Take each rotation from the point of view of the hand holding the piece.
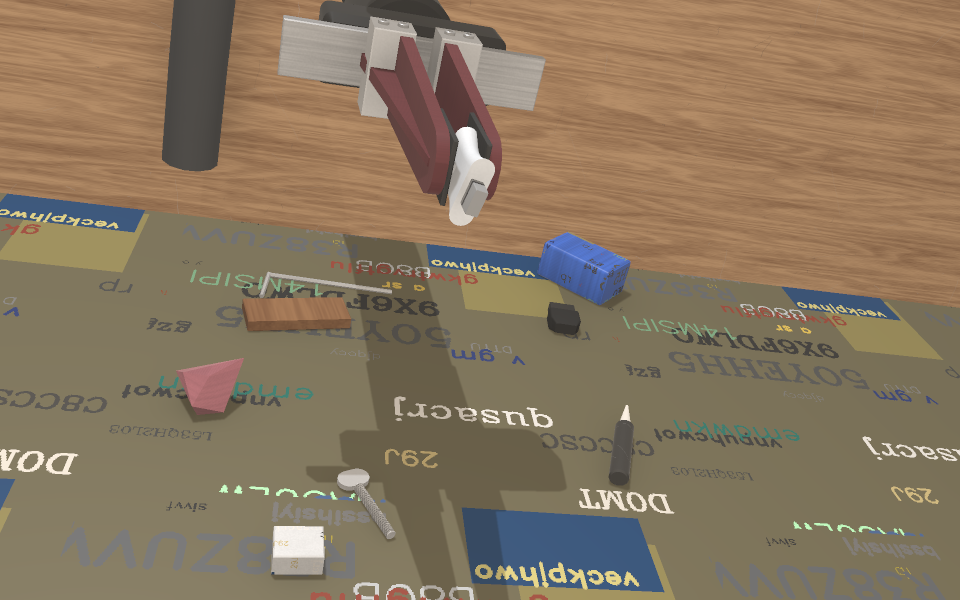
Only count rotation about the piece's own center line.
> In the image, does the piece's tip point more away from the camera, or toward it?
toward

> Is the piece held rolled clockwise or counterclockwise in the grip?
counterclockwise

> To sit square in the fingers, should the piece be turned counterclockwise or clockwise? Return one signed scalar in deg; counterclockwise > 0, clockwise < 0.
-12.1
